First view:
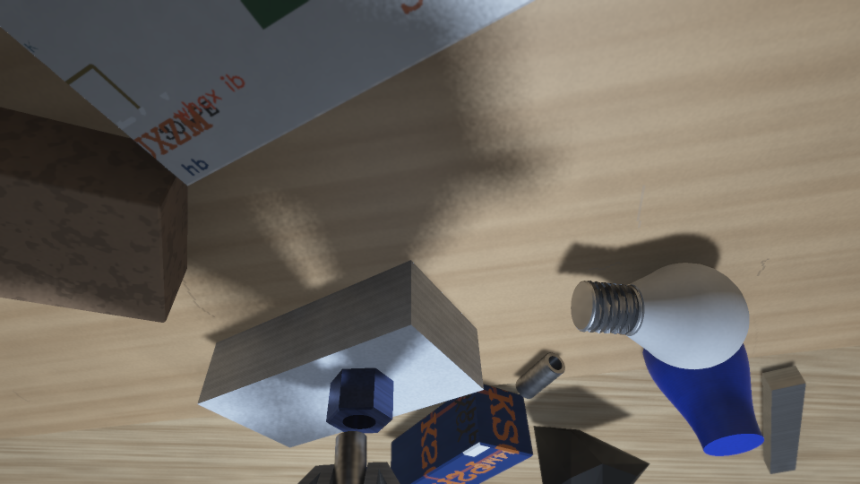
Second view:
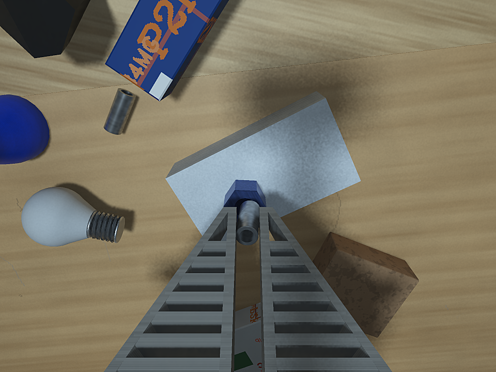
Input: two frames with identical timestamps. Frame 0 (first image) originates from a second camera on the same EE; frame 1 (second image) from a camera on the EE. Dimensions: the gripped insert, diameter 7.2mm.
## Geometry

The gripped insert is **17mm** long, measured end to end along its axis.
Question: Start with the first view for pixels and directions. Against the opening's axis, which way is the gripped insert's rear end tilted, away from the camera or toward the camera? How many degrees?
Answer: Toward, 4°
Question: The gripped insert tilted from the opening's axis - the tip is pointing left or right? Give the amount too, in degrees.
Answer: Left, 3°
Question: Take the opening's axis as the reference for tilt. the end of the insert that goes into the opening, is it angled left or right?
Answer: left
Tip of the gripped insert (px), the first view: (351, 438)
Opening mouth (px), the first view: (359, 422)
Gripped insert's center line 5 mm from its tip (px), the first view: (350, 459)
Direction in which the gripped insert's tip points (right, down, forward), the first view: [-0.09, -0.67, 0.73]
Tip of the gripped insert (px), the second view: (250, 209)
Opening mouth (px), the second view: (245, 208)
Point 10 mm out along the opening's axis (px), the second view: (244, 220)
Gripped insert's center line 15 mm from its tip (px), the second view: (247, 232)
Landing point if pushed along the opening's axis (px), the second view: (249, 205)
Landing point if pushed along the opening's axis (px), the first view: (352, 424)
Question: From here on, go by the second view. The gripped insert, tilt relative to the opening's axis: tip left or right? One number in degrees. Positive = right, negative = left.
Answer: +4
